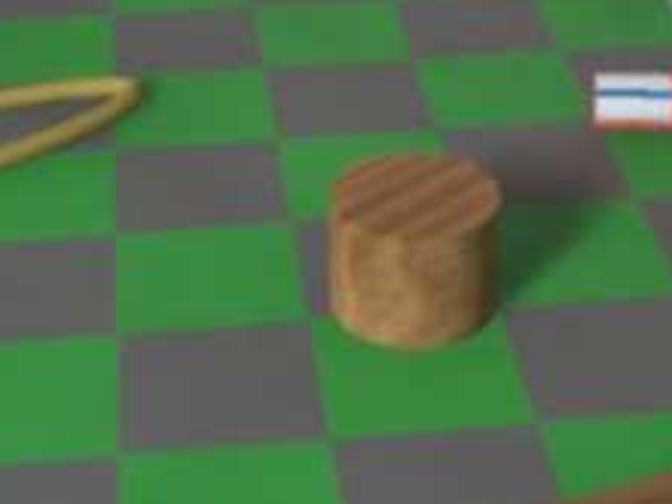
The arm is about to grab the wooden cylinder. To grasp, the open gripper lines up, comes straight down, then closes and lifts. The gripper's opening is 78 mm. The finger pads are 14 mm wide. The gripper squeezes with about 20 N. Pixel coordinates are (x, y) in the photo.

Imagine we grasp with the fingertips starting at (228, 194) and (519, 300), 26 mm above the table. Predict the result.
It slips out as the fingers close.
